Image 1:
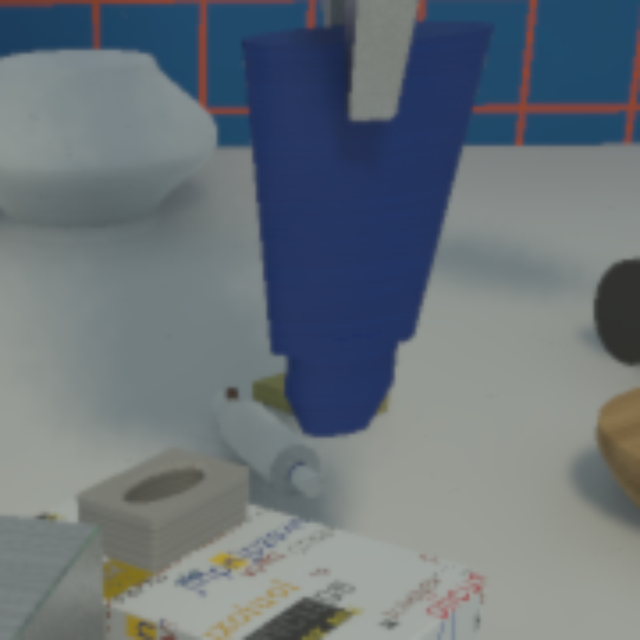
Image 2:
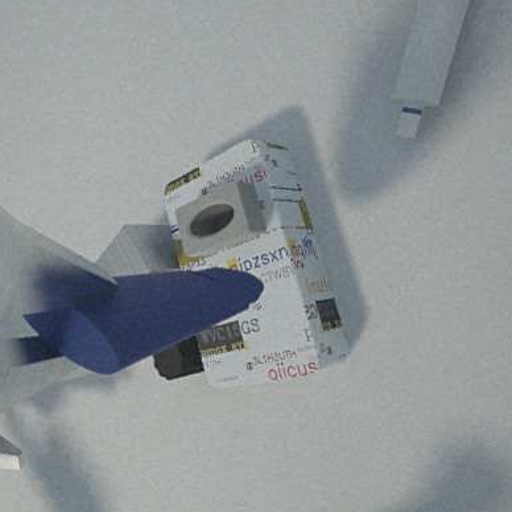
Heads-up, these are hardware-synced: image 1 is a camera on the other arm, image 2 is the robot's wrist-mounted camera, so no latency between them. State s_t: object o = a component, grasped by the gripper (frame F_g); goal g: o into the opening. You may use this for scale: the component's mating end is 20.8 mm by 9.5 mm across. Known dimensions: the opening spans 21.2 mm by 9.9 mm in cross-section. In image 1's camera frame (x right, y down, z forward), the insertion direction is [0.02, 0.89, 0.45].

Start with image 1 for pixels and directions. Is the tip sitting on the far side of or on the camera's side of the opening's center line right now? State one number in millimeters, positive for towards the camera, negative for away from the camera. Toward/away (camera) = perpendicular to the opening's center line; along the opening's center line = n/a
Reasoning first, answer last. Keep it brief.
Image 1: tip at x=335, y=428, opening at x=164, y=481
Image 2: tip at x=247, y=281, opening at x=209, y=220
Let g be the gap along the axis, d the offset away from image 1's camera, and s the offset to the right in image 1
s ≈ 30.9 mm
In image 1 it looks 9.1 mm out along the axis: 0.92 g + 0.38 d - 0.02 s = 9.1
In image 2 it looks 18.4 mm across the axis (down is positive): -0.82 d + 0.58 s = 18.4
Solving: g = 10.8 mm, d = -0.6 mm
Final answer: +0.6

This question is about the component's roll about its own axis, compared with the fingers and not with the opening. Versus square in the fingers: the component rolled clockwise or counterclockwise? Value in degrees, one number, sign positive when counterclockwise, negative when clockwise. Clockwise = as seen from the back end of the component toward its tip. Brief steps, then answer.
Across its tip, its midline runs from x=303, y=433 to x=367, y=424
Square in the fingers, that would run from x=300, y=428 to x=370, y=428
So it's rolled about 17° counterclockwise
Final answer: +17

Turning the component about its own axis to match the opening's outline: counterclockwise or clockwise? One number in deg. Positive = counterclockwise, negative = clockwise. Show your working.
Across its tip, its midline runs from x=303, y=433 to x=367, y=424
Matched to the opening, that would run from x=316, y=440 to x=354, y=417
So it's rolled about 33° clockwise
Final answer: +33

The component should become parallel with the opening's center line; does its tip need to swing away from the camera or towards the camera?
towards
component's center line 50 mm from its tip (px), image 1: x=360, y=147
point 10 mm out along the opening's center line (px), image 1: x=163, y=430
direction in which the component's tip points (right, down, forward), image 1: [0.00, 0.85, 0.53]
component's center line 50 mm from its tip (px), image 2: x=120, y=311
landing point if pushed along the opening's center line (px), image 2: x=267, y=279
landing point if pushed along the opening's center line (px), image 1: x=332, y=485

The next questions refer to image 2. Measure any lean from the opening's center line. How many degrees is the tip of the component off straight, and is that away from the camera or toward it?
2°, toward the camera
